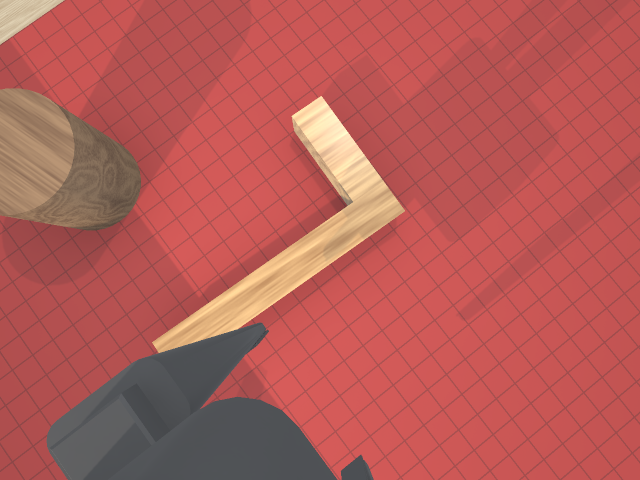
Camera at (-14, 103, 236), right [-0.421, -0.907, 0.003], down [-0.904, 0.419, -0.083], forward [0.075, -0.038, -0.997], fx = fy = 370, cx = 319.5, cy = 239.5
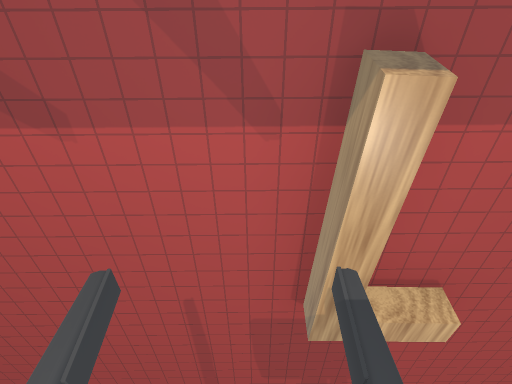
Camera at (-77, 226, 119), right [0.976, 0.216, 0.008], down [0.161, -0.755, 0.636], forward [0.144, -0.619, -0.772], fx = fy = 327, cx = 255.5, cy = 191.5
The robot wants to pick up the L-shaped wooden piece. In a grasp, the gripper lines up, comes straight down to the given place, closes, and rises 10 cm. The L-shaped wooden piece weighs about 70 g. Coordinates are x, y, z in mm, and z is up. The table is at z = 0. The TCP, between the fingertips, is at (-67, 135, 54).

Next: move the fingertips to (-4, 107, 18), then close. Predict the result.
It's held firmly, and lifts cleanly.

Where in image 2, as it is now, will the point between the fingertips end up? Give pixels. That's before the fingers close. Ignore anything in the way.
(345, 268)

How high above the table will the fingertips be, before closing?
18 mm

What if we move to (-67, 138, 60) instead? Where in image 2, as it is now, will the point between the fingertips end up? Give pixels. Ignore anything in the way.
(225, 288)

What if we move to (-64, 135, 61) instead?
(231, 300)

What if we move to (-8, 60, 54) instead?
(317, 382)

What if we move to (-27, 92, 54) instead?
(302, 349)

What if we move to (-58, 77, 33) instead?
(227, 315)

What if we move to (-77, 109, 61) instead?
(184, 334)
